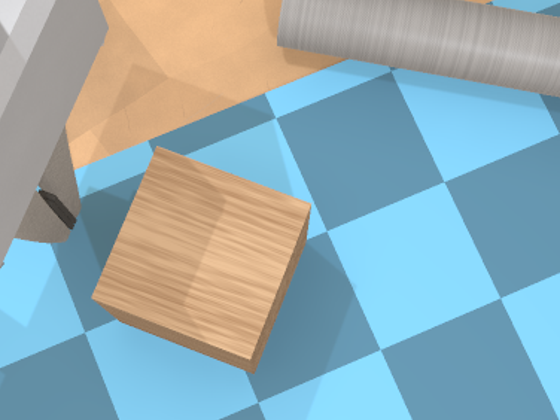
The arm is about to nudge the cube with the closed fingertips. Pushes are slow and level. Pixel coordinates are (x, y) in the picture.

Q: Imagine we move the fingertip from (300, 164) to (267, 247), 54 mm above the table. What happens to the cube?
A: It slides, and turns clockwise by about 25° (seen from above).
